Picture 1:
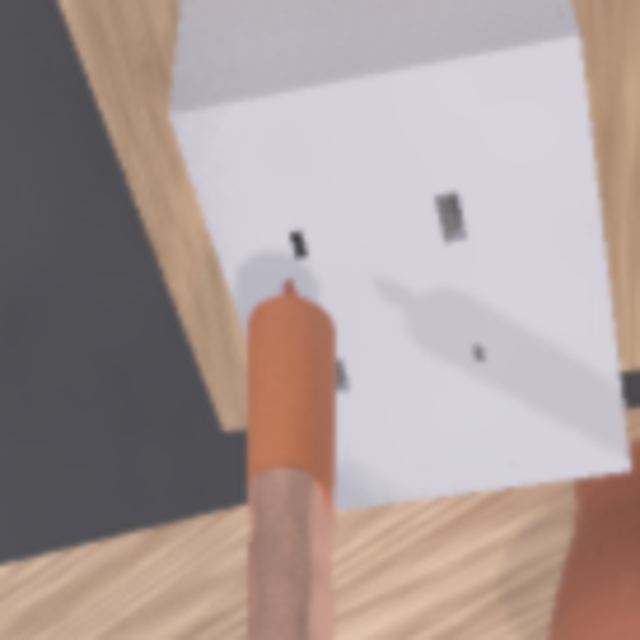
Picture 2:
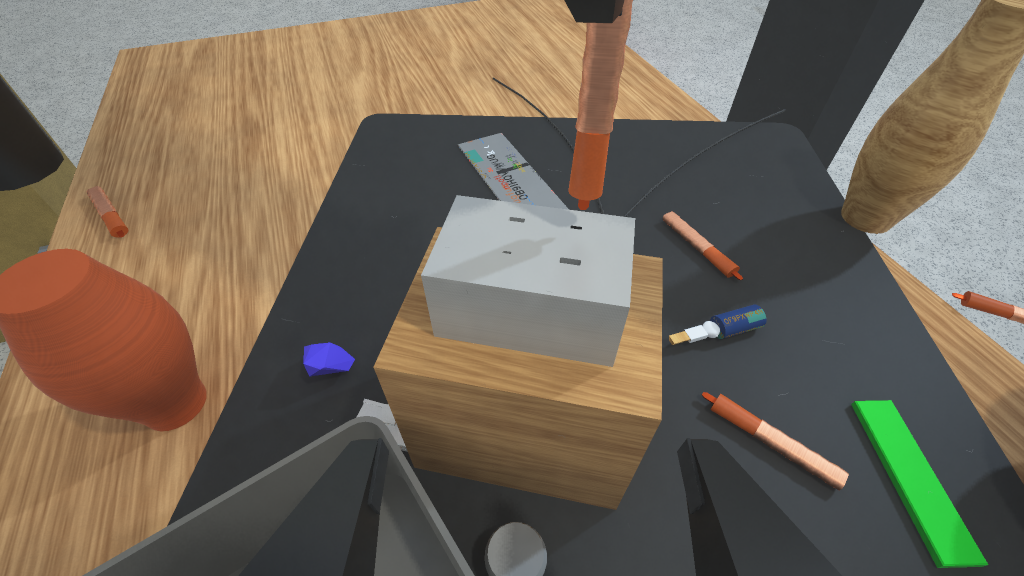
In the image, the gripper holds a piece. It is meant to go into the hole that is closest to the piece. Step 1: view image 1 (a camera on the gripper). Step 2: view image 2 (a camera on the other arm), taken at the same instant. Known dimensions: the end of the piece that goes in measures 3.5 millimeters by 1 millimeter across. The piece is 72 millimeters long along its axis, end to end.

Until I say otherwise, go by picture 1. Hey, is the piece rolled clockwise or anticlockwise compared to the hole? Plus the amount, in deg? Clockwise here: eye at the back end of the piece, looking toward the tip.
Hard to tell from this view: somewhere between 12 deg clockwise and 21 deg anticlockwise. I'd look again from closer, or from another side.
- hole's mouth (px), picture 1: (298, 244)
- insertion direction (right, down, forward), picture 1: [0.04, -0.69, 0.72]
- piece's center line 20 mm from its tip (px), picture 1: (291, 423)
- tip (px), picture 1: (292, 284)
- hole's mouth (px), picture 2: (576, 227)
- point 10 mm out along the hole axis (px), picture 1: (298, 306)
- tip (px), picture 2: (582, 209)
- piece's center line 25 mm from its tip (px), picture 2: (591, 143)
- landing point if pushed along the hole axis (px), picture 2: (580, 227)
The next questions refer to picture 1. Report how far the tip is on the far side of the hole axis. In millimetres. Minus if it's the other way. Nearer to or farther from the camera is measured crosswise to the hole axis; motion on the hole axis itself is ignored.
-1.3
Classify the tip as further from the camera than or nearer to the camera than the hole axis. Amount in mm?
1.3 mm nearer
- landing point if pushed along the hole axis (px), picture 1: (292, 235)
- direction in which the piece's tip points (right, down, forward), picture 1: [0.04, -0.69, 0.72]
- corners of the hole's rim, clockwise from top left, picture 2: (570, 225), (582, 227), (581, 229), (570, 228)
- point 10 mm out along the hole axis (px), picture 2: (579, 204)
